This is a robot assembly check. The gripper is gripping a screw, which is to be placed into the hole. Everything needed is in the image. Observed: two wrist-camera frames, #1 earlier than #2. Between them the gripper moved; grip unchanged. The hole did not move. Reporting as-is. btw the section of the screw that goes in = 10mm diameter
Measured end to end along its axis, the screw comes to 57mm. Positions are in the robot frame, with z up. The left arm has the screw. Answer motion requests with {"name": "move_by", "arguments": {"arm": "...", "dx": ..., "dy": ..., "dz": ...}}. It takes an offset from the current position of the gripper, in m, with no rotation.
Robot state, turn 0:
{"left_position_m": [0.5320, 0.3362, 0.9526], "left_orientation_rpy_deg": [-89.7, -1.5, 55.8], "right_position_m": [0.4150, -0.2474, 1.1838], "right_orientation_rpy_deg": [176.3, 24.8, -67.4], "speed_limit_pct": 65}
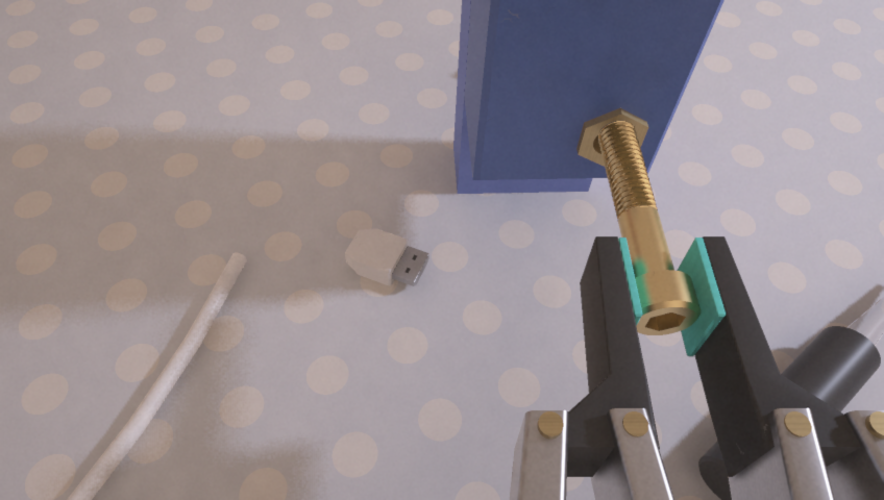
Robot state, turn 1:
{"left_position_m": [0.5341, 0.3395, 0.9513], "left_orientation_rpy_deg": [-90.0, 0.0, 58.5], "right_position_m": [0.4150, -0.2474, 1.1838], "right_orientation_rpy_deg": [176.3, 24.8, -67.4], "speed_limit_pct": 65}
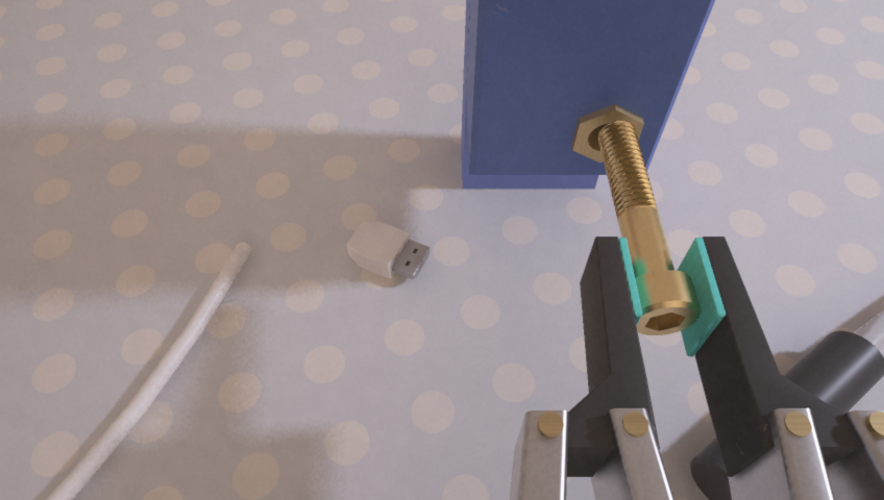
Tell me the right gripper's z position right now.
1.1838 m
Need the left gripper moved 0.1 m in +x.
{"name": "move_by", "arguments": {"arm": "left", "dx": 0.1000, "dy": 0.0000, "dz": 0.0000}}
